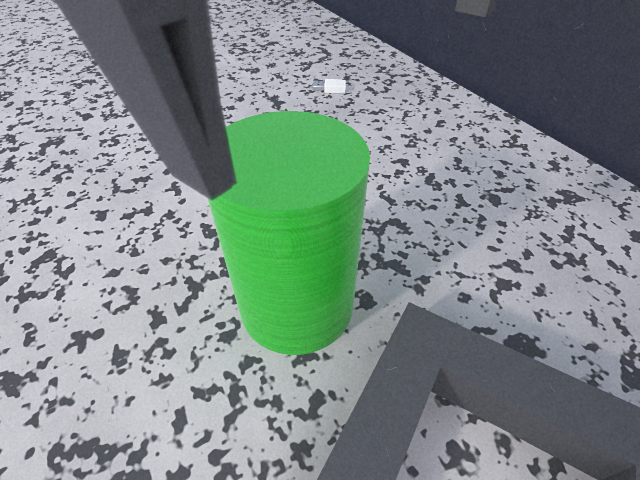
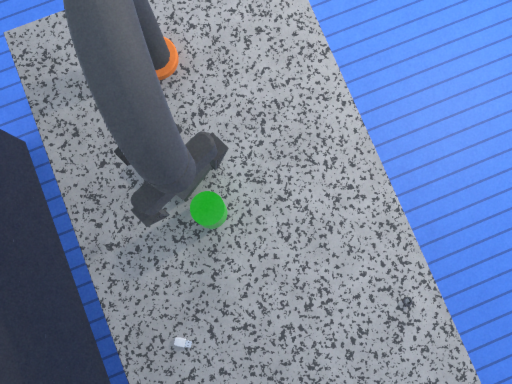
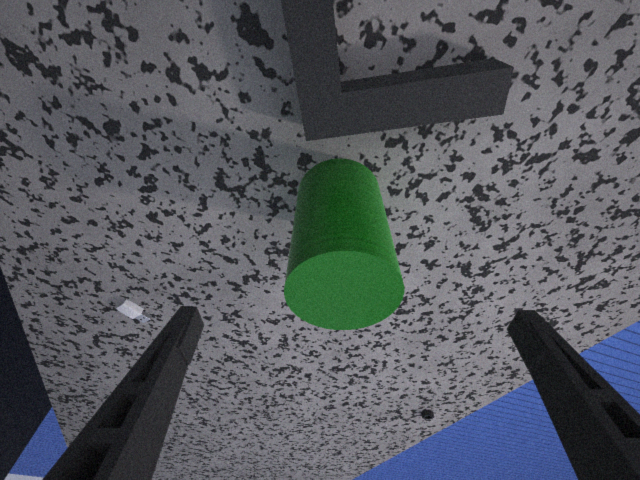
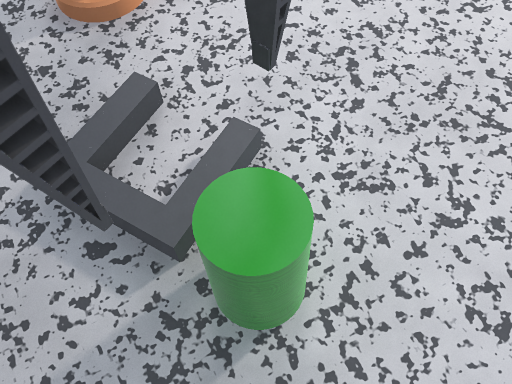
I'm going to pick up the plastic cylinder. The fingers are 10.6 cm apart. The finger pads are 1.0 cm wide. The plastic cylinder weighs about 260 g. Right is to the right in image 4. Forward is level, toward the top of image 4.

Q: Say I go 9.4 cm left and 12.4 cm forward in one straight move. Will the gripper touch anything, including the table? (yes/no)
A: no
